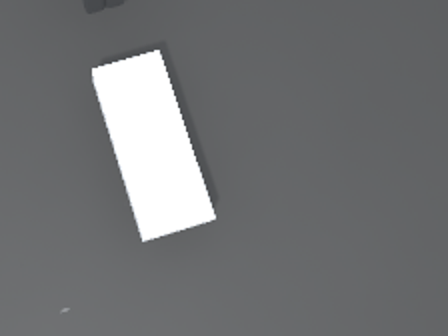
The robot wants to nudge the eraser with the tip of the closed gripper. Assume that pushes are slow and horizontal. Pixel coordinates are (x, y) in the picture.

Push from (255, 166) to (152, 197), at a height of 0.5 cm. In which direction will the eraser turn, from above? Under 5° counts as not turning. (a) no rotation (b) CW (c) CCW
b
